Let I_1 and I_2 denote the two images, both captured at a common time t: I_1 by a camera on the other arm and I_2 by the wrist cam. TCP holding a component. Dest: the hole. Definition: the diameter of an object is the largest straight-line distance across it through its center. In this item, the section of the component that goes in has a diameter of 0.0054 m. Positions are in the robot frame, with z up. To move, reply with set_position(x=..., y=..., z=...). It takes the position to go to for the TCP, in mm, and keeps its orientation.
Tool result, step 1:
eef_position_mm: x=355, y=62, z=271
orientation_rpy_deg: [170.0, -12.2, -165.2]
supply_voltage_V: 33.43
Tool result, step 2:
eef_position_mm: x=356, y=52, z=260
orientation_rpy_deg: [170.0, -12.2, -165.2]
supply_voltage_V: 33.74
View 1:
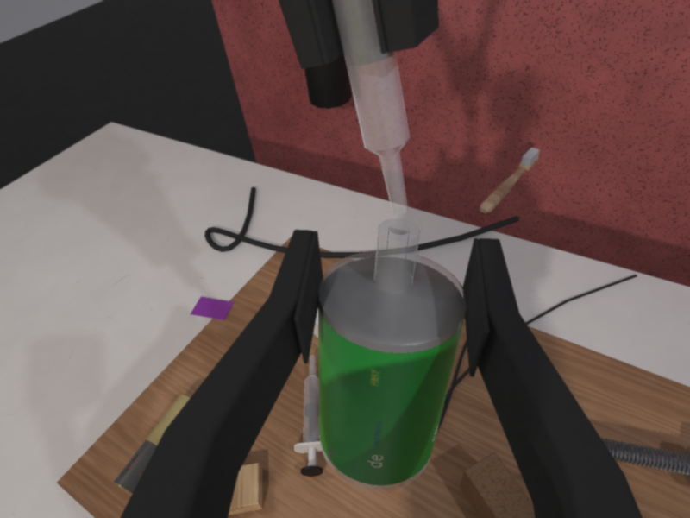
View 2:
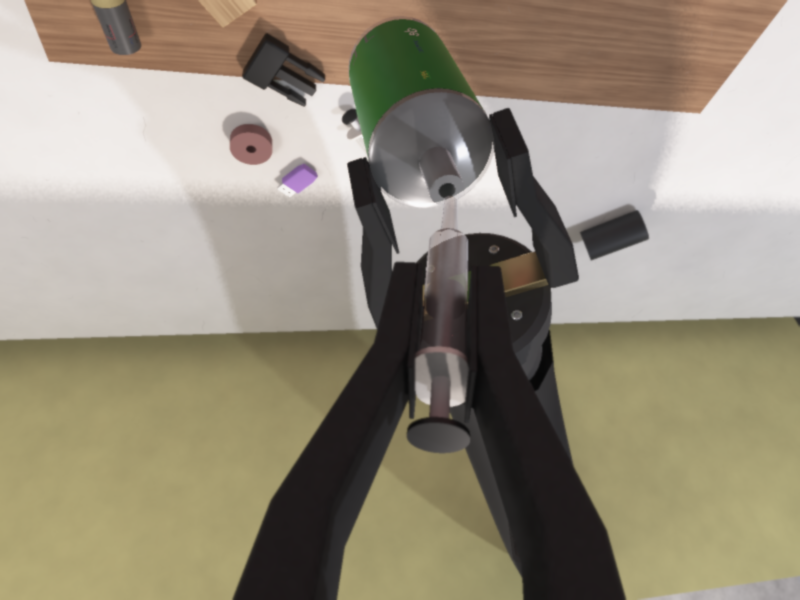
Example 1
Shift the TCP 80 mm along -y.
set_position(x=356, y=-28, z=260)
